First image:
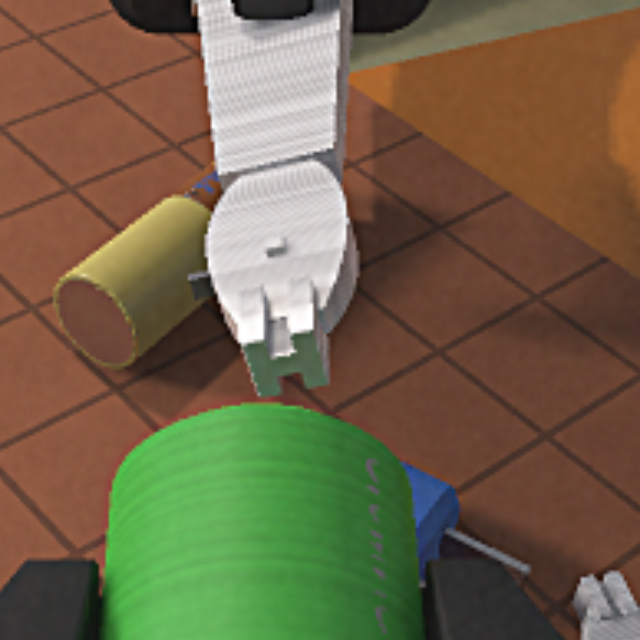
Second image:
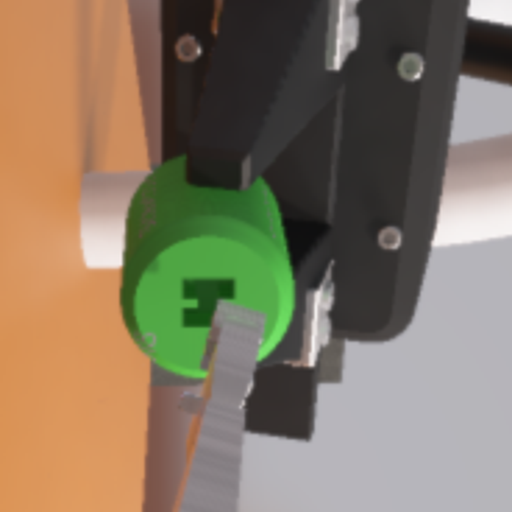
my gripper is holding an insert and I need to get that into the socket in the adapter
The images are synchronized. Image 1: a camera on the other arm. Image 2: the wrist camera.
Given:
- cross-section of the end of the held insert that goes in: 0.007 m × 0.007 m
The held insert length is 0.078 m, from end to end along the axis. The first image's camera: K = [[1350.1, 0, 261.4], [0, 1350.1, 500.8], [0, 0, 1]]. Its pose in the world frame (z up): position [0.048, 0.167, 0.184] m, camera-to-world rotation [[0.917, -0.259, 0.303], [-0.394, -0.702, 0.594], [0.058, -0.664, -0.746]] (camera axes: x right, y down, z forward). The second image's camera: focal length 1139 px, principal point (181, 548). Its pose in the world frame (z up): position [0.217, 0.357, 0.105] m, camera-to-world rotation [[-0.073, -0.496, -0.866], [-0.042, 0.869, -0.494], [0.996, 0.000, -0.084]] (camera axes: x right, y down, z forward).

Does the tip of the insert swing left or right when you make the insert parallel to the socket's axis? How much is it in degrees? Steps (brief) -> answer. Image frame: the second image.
Tip at (235, 326)
30 mm back along its center line: (213, 438)
If it were straight, that would be at (247, 438)
The difference has a component of 33.9 px left
At about 8.23 px/mm, that's 33.9 / 8.23 = 4.1 mm
Its rear end leans asin(4.1 / 30) = 8° that way, so its tip points right
=> 8° left
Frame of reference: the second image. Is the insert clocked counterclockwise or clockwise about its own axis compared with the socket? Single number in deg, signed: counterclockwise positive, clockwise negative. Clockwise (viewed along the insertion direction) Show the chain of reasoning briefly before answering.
Across its tip, its midline runs from (212, 319) to (259, 334)
Matched to the socket, that would run from (211, 325) to (260, 328)
So it's rolled about 15° clockwise
=> -15
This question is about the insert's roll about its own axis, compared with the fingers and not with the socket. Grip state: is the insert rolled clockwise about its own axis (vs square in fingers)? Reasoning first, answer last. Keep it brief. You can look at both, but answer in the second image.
Across its tip, its midline runs from (212, 319) to (259, 334)
Square in the fingers, that would run from (211, 325) to (260, 328)
So it's rolled about 15° clockwise
=> yes
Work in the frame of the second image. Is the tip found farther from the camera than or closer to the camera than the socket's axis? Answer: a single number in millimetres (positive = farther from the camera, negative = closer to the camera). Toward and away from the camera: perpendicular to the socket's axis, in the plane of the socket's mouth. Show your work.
The second image: tip at (235, 326), socket at (208, 303)
The first image: tip at (285, 365), socket at (267, 483)
Let g be the gap along the axis, d the offset away from the second image's camera, and s the offset to the right in the second image
s ≈ 3.7 mm
In the second image it looks 3.5 mm out along the axis: 0.43 g + 0.9 d - 0.02 s = 3.5
In the first image it looks 11.0 mm out along the axis: 0.79 g + 0.07 d + 0.61 s = 11.0
Solving: g = 11.2 mm, d = -1.4 mm
=> -1.4
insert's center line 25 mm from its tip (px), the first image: (281, 215)
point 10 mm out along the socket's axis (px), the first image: (267, 400)
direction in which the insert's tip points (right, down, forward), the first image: [0.01, 0.71, -0.71]
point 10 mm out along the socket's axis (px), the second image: (210, 333)
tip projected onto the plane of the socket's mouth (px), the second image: (232, 293)
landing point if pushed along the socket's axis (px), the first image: (287, 458)
